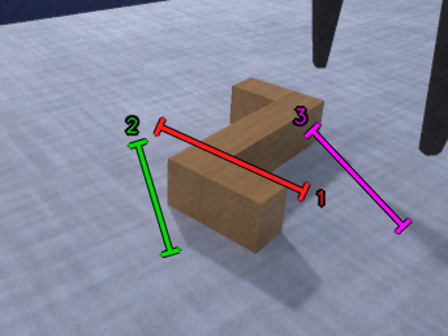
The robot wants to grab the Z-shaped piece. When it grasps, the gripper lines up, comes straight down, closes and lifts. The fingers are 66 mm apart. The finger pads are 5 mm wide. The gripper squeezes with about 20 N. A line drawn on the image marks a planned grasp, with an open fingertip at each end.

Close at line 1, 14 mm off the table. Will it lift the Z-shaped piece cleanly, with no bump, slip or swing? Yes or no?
Yes
